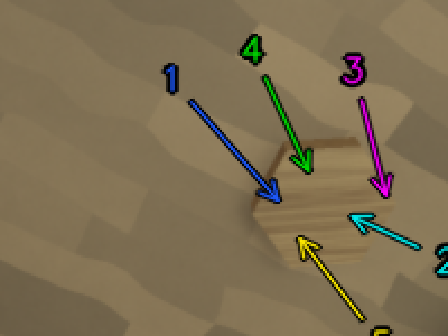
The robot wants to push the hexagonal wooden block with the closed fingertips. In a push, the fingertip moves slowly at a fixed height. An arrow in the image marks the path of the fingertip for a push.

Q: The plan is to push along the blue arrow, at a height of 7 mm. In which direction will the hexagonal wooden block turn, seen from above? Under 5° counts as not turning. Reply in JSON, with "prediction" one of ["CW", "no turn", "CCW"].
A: {"prediction": "CCW"}
